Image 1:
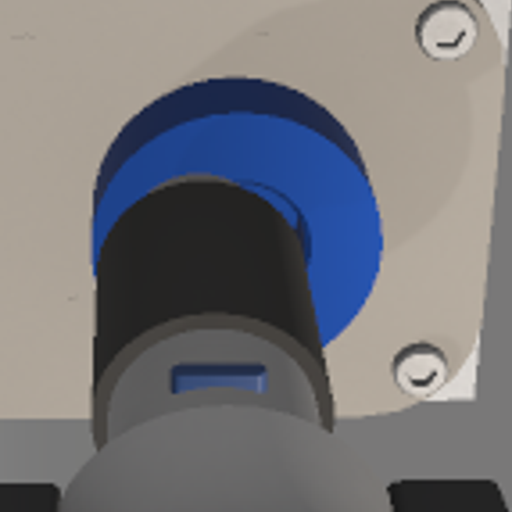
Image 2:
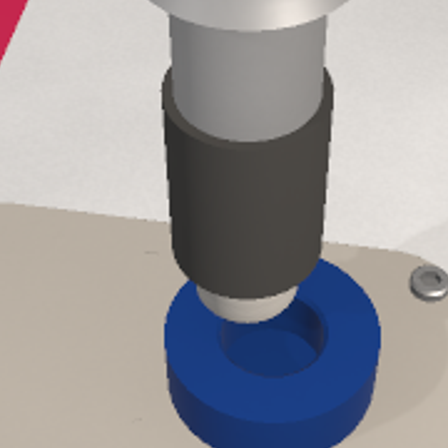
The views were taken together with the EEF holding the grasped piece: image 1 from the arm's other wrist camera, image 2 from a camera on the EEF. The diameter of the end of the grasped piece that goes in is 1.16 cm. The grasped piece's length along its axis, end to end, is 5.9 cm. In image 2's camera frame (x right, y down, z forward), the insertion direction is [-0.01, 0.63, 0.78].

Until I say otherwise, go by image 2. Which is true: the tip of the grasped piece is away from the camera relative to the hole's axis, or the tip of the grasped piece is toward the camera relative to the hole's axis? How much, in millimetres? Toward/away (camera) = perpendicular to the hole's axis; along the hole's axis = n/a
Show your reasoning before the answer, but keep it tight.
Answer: Image 2: tip at (246,284), hole at (272,330)
Image 1: tip at (197,235), hole at (236,249)
Let g be the gap along the axis, d the offset away from image 2's camera, and s the offset to the right in image 2
s ≈ -3.0 mm
In image 2 it looks 5.2 mm out along the axis: 0.6 g + 0.8 d + 0.01 s = 5.2
In image 1 it looks -1.6 mm out along the axis: 0.44 g - 0.9 d - 0.01 s = -1.6
Solving: g = 3.8 mm, d = 3.7 mm
So: away, 3.7 mm

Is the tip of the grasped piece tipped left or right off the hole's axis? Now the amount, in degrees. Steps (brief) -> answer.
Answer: Tip at (246,284)
30 mm back along its center line: (247,83)
If it were straight, that would be at (247,83)
The difference has a component of 0.0 px right
At about 10.62 px/mm, that's 0.0 / 10.62 = 0.0 mm
Its back end leans asin(0.0 / 30) = 0° that way
So: 0°

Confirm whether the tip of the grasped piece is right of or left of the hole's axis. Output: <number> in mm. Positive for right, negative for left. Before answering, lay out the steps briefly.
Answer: Tip at (246,284), hole at (272,330)
Gap along the axis ≈ 3.8 mm
Pushed straight in, it lands at (246,305)
Its miss has a component of 26.2 px left
Scale that way ≈ 8.67 px/mm
Offset = 26.2 / 8.67 = 3.0 mm
So: -3.0

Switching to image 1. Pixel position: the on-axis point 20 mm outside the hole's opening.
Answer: (251,365)

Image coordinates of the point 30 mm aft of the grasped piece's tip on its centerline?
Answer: (212,426)

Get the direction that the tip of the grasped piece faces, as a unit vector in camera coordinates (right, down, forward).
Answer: [0.02, -0.46, 0.89]

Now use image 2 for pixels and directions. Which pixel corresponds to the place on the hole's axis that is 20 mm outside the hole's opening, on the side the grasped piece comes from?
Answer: (276,212)

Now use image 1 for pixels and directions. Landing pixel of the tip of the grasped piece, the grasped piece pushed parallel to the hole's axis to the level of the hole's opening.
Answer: (195,216)

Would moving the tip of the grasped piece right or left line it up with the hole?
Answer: right

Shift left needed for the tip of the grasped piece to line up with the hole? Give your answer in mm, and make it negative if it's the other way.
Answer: -3.1
